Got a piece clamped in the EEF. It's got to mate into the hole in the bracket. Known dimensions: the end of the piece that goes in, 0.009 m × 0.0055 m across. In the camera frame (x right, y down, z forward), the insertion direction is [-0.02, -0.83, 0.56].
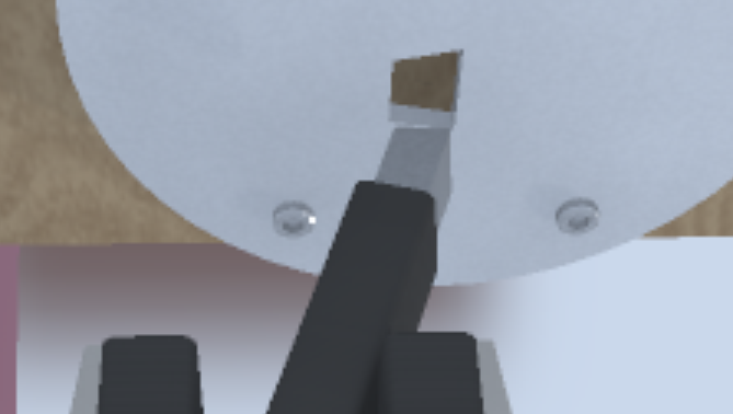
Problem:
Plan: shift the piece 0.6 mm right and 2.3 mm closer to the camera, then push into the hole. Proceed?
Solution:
No. Tilt the piece's tail end 19° right and 3° closer to the camera, pivoting on its leading end. Turn it 5° clockwise, as seen from its tail end. Then make that move, and push it straight in.

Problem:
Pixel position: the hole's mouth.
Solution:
[424, 91]

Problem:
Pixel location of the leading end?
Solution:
[424, 154]

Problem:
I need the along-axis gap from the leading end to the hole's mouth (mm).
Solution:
6.2 mm

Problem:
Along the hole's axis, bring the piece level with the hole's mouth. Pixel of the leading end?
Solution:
[420, 109]

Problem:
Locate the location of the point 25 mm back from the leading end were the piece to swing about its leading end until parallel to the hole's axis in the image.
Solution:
[442, 360]
